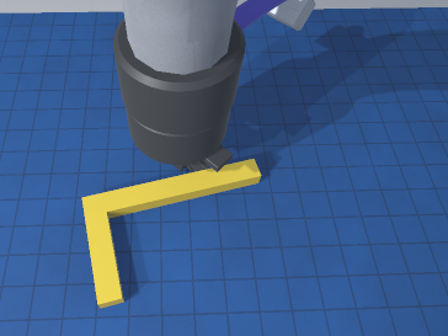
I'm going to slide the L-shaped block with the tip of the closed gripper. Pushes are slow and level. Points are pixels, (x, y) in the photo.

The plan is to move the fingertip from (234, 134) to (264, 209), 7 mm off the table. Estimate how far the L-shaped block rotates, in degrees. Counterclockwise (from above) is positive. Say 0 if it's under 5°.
-26
